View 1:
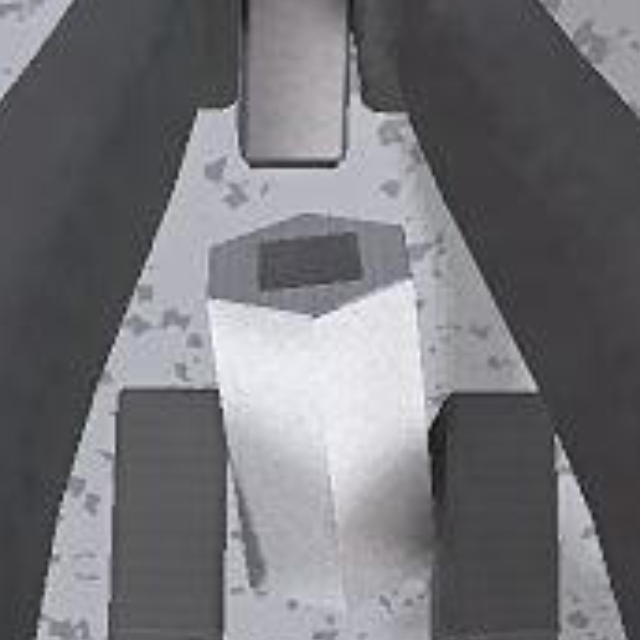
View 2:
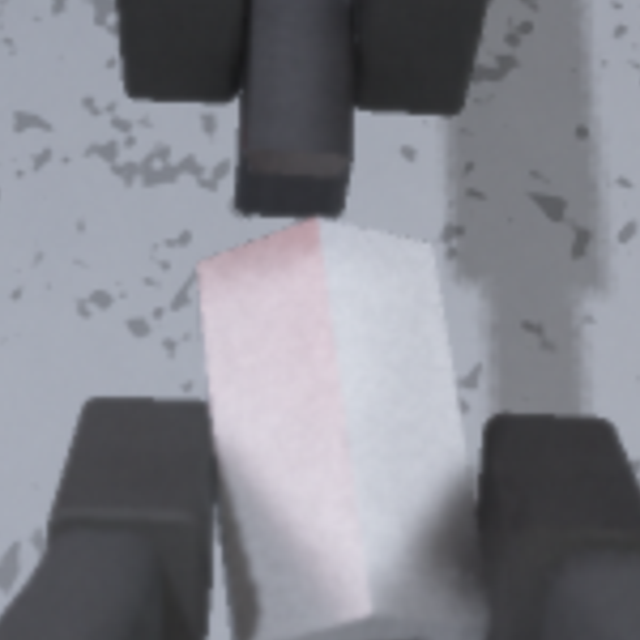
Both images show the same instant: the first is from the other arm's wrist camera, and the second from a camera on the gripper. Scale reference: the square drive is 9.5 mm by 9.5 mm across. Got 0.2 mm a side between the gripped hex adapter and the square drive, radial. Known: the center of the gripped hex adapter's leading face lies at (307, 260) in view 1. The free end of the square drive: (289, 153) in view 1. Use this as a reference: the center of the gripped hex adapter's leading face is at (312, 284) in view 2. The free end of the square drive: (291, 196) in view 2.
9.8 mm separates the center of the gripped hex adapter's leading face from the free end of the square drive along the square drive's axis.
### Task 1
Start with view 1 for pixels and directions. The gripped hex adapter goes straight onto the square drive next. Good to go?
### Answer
No. Swing the gripped hex adapter's back end 8° left, pivoting on its leading end. Twist it 3° clockwise, as seen from its back end. Move the gripped hex adapter 2.0 mm left and 2.1 mm away from the camera. Then guide it straight on.
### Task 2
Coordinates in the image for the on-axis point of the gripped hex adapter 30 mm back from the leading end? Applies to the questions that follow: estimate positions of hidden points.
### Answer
(339, 525)
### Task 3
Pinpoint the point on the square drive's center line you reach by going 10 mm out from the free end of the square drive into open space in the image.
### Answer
(286, 252)
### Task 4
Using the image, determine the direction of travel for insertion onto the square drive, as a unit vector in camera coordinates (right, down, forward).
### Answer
[0.01, -0.96, -0.29]
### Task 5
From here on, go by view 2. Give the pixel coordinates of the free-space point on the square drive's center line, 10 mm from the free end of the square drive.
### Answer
(287, 298)
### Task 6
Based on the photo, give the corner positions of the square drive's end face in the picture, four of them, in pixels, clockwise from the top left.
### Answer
(247, 167), (342, 174), (333, 224), (242, 218)
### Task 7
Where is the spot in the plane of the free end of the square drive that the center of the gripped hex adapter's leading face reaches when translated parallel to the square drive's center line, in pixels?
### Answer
(315, 183)
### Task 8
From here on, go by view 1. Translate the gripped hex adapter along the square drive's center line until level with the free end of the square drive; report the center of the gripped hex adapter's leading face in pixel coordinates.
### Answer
(311, 163)
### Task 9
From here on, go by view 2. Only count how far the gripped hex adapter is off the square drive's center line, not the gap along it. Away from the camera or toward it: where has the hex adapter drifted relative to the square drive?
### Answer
Toward it
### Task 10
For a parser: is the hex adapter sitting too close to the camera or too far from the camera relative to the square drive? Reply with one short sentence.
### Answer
It is too close to the camera.
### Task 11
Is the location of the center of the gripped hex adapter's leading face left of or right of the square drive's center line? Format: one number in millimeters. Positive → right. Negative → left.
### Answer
+1.9
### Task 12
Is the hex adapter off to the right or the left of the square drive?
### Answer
It's off to the right.
